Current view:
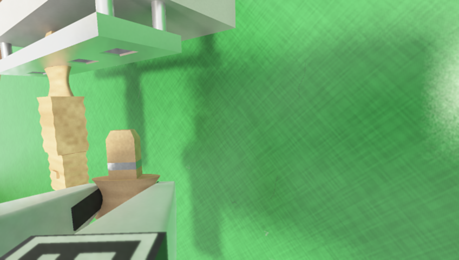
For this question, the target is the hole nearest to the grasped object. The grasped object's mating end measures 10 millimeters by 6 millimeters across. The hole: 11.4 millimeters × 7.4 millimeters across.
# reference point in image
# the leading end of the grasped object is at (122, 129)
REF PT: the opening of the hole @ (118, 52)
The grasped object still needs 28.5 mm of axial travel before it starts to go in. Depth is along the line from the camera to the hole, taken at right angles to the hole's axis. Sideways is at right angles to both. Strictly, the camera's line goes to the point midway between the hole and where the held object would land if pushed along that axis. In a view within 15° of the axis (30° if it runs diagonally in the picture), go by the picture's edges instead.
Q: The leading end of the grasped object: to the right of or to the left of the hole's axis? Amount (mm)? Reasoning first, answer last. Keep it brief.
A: Tip at (122, 129), hole at (118, 52)
Gap along the axis ≈ 28.5 mm
Pushed straight in, it lands at (116, 49)
Its miss has a component of 1.6 px to the left
Scale that way ≈ 3.04 px/mm
Offset = 1.6 / 3.04 = 0.5 mm
Final answer: 0.5 mm left
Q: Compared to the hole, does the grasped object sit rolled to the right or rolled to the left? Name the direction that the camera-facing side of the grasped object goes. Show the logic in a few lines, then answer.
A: Across its tip, its midline runs from (113, 130) to (132, 129)
Matched to the hole, that would run from (117, 129) to (128, 130)
So it's rolled about 37° to the right
Final answer: Right
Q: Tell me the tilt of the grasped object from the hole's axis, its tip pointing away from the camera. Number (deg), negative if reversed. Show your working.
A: Tip at (122, 129)
20 mm back along its center line: (126, 183)
If it were straight, that would be at (126, 182)
The difference has a component of 0.7 px nearer to the camera
At about 0.83 px/mm, that's 0.7 / 0.83 = 0.8 mm
Its back end leans asin(0.8 / 20) = 2° that way, so its tip points further from the camera
Final answer: 2
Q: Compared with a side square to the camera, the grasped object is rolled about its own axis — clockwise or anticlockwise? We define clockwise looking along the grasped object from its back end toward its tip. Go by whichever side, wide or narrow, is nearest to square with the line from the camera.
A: Anticlockwise
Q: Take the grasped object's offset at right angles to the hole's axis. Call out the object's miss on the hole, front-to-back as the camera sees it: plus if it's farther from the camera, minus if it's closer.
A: -5.7 mm
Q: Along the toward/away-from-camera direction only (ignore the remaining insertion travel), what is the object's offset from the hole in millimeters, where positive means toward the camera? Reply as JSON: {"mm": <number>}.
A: {"mm": 5.7}
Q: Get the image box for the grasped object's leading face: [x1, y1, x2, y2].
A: [110, 129, 134, 130]
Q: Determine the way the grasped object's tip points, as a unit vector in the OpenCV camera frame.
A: [-0.03, -1.00, -0.09]
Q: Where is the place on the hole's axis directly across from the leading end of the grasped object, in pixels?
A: (124, 128)
